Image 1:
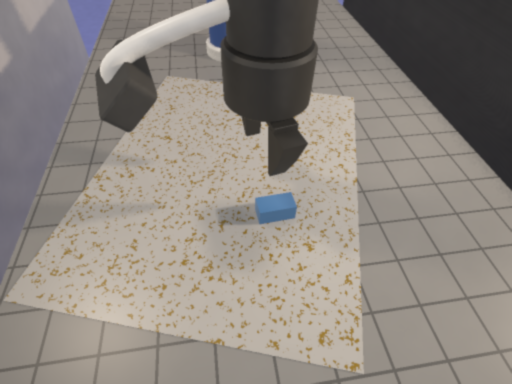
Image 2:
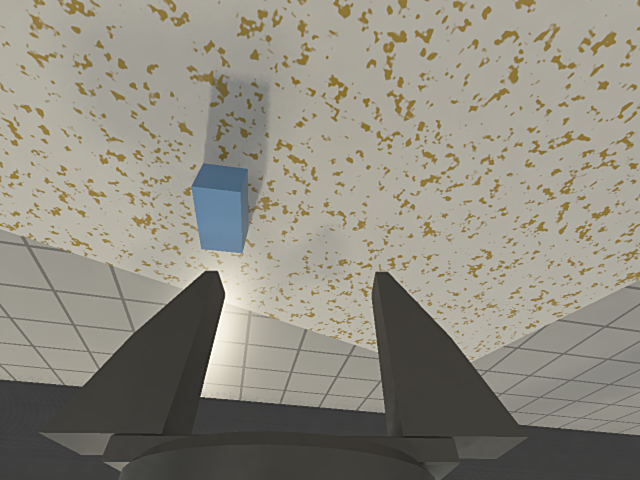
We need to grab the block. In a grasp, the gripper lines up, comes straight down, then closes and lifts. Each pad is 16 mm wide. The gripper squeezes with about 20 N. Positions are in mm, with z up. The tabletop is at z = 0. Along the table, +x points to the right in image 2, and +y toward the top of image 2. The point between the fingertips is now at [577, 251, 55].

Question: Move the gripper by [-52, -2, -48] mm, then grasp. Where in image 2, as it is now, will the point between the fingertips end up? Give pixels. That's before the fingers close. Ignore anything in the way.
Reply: [203, 211]

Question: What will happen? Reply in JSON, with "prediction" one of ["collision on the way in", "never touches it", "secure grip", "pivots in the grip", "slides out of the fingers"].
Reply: {"prediction": "secure grip"}

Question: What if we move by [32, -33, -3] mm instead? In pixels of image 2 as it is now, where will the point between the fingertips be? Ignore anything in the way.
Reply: [366, 320]

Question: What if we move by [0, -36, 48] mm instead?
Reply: [294, 445]

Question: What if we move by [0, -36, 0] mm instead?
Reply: [301, 330]

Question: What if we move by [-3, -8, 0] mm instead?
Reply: [292, 294]

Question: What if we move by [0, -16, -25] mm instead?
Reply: [302, 264]

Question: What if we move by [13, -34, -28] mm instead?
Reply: [328, 282]

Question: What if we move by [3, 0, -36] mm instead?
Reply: [307, 224]
